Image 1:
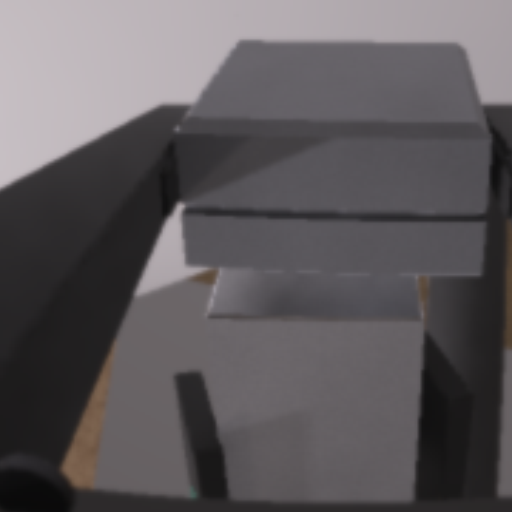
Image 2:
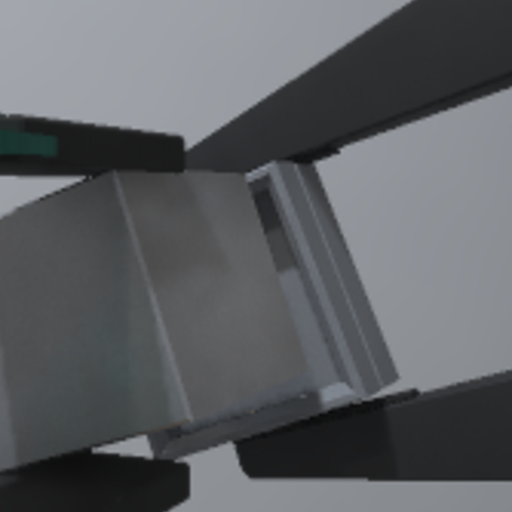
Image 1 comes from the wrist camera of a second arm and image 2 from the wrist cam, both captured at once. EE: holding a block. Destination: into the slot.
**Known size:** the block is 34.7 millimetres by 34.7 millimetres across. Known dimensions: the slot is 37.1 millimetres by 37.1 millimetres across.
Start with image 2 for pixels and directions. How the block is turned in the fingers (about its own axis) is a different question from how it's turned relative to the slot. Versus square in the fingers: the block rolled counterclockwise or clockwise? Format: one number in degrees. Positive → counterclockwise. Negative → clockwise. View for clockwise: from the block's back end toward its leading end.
18.4
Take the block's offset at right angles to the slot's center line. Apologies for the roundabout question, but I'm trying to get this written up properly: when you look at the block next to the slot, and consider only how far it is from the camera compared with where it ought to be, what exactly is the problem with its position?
It's too close to the camera
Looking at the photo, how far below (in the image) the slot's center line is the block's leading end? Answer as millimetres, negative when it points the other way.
-4.2
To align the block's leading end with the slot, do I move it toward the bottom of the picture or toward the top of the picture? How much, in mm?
4.2 mm down
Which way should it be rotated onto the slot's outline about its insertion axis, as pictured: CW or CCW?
CCW
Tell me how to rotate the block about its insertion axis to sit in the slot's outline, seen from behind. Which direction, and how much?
Counterclockwise, 2.9 degrees
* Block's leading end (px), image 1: [318, 263]
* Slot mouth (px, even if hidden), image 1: [341, 207]
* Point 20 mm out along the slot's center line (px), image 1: [341, 303]
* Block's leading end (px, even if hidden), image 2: [189, 300]
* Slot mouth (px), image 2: [213, 318]
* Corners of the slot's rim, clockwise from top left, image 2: [100, 260], [264, 187], [340, 384], [164, 442]
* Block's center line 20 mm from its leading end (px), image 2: [137, 310]
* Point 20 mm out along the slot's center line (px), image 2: [164, 330]
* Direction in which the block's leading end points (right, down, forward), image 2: [0.49, -0.01, 0.87]
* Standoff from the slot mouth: 10.4 mm
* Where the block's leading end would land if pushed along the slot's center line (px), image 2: [214, 295]
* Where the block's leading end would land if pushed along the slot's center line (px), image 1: [317, 211]
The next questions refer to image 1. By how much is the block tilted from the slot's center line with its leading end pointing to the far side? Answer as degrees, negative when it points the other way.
0.7
